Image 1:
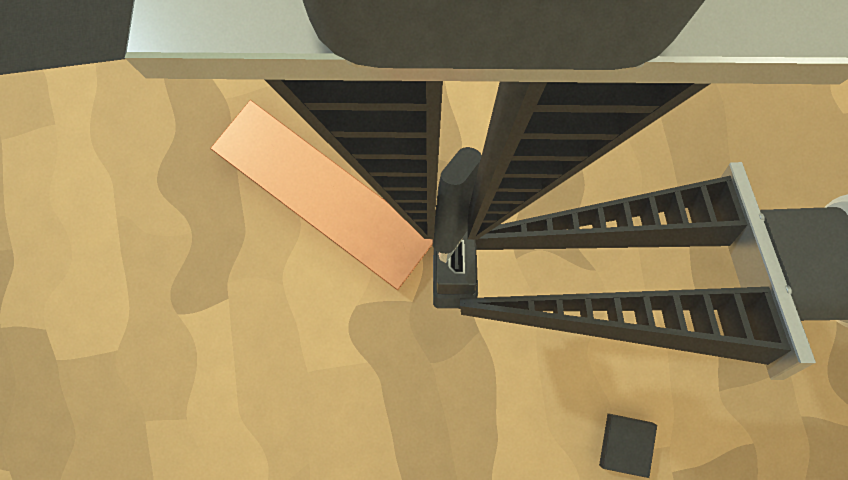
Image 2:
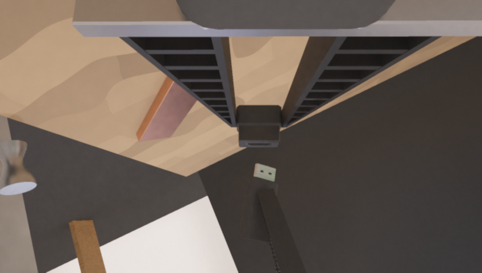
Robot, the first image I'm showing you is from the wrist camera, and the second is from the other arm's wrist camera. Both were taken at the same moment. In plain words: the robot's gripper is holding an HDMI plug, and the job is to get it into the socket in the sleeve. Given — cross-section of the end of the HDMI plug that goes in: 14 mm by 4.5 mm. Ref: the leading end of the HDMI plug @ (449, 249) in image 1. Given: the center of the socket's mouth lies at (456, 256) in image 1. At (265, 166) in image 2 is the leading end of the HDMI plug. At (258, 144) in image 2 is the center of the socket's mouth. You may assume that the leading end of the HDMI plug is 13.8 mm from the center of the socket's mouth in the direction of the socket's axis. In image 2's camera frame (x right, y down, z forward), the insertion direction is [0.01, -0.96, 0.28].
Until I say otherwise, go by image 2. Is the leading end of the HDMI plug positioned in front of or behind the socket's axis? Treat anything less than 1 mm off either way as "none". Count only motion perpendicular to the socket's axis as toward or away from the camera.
Behind
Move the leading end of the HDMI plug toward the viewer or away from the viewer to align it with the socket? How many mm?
Toward, 3.9 mm
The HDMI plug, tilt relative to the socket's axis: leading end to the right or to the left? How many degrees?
Right, 9 degrees
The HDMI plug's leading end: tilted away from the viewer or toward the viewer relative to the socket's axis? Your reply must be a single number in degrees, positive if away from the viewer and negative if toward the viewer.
4
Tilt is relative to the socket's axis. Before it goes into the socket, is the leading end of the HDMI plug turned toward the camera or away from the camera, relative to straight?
away
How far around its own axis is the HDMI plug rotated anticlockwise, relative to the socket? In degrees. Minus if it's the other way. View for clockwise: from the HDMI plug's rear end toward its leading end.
-29
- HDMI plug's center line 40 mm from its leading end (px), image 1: (459, 177)
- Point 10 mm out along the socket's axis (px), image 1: (457, 244)
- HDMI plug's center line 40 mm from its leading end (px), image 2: (256, 230)
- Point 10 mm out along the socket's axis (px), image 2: (258, 159)
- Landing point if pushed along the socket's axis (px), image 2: (264, 145)
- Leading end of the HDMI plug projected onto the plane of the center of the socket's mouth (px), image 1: (448, 264)
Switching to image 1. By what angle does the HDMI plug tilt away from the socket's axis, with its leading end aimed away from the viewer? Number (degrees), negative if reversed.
-9
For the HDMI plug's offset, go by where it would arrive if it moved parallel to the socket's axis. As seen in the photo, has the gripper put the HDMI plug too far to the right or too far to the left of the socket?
It has put it too far to the left.
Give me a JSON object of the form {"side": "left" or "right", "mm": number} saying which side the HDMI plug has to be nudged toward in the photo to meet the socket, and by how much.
{"side": "right", "mm": 3.3}
